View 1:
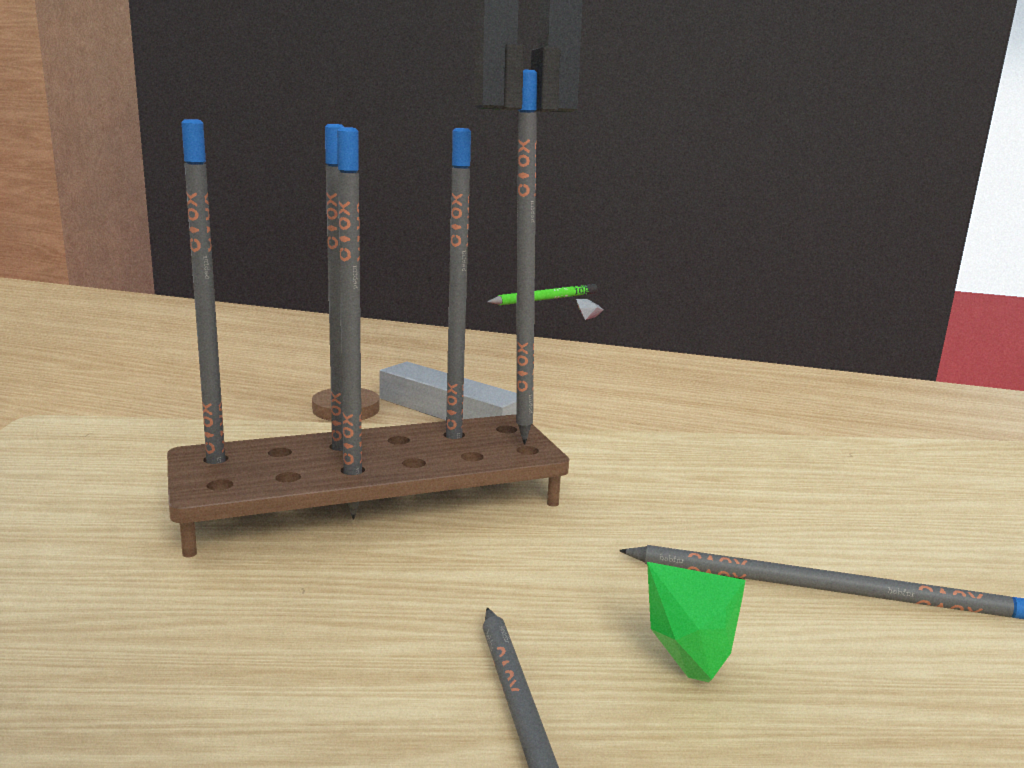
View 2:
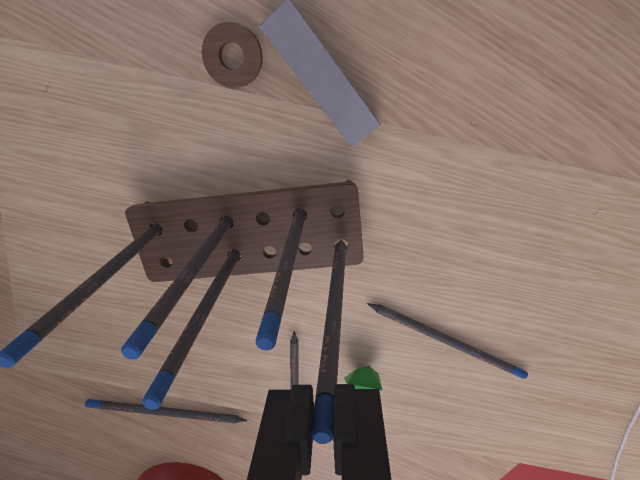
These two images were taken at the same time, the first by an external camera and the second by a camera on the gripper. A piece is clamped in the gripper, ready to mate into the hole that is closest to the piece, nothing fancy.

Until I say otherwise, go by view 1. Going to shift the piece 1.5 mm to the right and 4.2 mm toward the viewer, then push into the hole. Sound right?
No. Swing the piece's rear end 2.5° to the right, pivoting on its leading end. Then make that move, and push it straight in.
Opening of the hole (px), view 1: (527, 450)
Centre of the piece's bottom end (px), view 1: (524, 444)
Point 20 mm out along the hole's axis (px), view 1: (530, 405)
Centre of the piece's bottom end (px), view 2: (341, 240)
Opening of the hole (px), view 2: (341, 245)
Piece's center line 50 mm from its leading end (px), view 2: (337, 278)
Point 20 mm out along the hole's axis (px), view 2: (341, 259)
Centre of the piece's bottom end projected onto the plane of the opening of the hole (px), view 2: (341, 239)
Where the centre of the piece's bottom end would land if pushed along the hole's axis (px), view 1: (524, 446)
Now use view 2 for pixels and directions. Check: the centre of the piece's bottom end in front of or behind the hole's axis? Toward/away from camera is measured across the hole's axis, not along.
In front
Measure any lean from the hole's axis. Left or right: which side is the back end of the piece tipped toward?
Left
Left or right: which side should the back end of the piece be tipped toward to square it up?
Right
